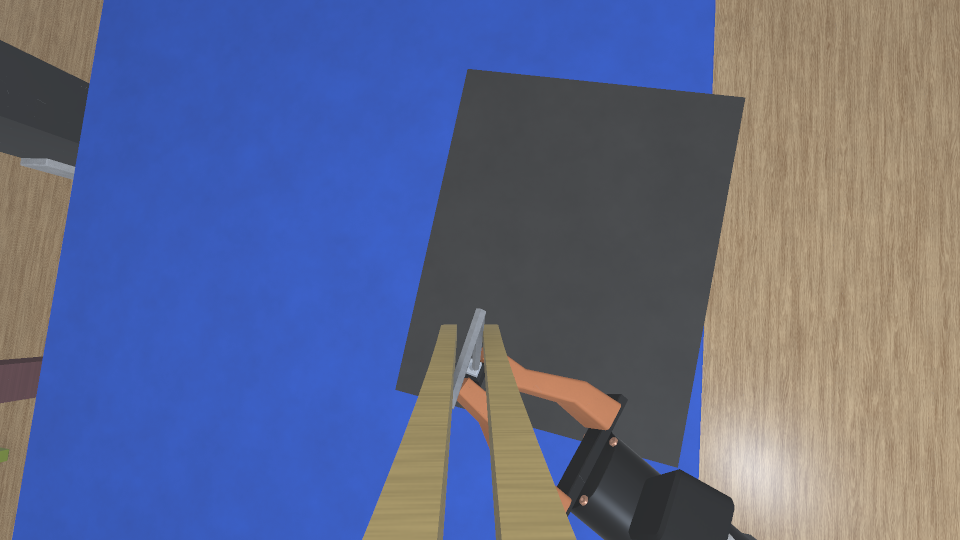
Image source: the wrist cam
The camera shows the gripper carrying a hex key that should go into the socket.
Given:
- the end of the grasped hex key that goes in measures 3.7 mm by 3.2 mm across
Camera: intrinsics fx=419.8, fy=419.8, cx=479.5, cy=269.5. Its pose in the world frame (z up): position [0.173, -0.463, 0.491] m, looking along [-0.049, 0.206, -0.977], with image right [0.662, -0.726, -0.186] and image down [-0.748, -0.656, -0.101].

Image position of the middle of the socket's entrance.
(472, 366)

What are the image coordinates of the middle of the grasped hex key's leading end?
(475, 367)

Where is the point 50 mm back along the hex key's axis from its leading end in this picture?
(477, 341)

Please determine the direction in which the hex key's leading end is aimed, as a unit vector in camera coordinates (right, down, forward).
[-0.02, 0.41, 0.91]

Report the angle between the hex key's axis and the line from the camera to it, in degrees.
11°

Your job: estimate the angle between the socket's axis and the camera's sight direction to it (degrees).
14°

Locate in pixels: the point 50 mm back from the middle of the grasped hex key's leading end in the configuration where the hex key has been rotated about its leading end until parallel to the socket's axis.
(465, 337)

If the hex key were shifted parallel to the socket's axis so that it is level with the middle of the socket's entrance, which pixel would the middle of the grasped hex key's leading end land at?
(477, 370)

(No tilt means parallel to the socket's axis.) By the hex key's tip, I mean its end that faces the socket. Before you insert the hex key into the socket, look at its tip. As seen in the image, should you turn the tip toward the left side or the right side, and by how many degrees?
The right side, 5 degrees

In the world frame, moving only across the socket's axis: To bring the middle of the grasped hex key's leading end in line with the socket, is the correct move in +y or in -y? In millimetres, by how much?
+y, 3 mm

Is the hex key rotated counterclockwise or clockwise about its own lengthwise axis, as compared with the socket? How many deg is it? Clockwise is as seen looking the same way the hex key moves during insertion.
Hard to tell from this view: probably between 2° clockwise and 30° counterclockwise. I'd look again from closer, or from another side.

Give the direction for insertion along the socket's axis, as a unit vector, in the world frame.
[-0.32, -0.15, -0.93]

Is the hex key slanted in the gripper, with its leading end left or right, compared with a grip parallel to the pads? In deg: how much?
0°

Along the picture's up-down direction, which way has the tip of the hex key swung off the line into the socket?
Upward

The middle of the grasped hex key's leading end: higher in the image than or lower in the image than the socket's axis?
Lower

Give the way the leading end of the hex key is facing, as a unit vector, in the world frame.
[-0.36, -0.06, -0.93]

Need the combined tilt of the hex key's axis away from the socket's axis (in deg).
5°
